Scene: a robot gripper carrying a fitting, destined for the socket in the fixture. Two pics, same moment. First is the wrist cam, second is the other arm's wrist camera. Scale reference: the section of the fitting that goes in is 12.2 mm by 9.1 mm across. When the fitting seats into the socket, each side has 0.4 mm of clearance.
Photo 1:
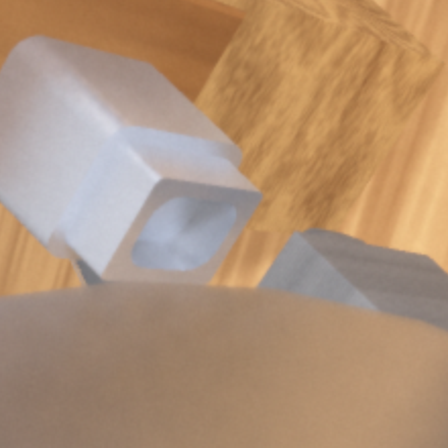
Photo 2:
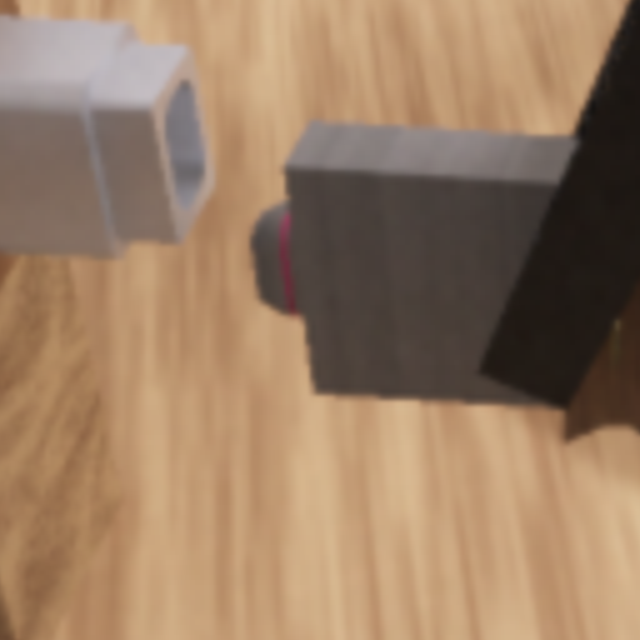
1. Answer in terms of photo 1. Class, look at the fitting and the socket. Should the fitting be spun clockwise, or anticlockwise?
anticlockwise

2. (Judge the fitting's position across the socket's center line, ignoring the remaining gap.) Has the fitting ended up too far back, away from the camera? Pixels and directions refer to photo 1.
Yes

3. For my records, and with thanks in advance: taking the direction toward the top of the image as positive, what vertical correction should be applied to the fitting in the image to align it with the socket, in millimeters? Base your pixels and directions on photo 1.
-8.8 mm

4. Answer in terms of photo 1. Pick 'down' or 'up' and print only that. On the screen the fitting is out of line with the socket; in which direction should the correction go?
down

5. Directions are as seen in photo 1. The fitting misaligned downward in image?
No
